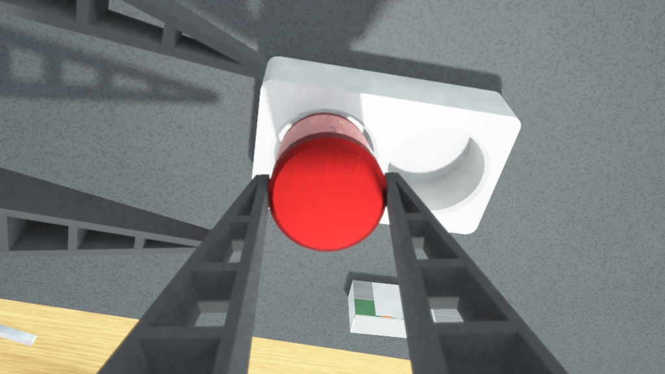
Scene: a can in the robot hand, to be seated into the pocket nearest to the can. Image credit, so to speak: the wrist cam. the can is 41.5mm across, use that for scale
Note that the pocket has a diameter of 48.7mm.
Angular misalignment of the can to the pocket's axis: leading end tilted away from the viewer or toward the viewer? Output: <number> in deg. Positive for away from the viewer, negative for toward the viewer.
18
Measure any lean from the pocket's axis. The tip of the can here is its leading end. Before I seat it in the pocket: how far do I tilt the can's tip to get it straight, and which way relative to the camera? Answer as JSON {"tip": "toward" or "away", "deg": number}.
{"tip": "toward", "deg": 18}
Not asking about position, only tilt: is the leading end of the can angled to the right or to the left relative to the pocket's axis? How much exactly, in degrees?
Left, 1 degree
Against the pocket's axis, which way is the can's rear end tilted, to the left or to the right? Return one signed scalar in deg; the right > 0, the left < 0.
1
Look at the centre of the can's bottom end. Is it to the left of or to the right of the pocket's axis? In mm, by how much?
Left, 0.1 mm
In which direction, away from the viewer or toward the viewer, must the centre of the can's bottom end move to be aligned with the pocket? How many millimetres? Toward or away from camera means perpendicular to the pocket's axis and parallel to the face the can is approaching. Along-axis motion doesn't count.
Away, 5.5 mm
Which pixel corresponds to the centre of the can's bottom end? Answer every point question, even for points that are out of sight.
[323, 156]
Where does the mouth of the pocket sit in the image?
[324, 158]
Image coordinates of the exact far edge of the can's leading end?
[324, 194]
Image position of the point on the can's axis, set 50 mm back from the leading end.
[327, 187]
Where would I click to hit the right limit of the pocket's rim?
[374, 158]
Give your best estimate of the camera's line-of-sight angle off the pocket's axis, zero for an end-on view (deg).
31 degrees
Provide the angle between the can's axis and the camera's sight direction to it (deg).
13 degrees
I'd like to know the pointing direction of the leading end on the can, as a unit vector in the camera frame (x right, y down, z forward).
[-0.04, -0.29, 0.96]
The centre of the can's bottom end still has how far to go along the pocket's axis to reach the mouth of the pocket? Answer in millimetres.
7.6 mm
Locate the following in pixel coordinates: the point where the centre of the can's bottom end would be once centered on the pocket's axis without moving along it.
[324, 166]
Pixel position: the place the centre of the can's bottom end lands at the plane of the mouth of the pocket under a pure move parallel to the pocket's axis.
[323, 148]
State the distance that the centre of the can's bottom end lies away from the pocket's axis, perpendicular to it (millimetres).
5.5 mm
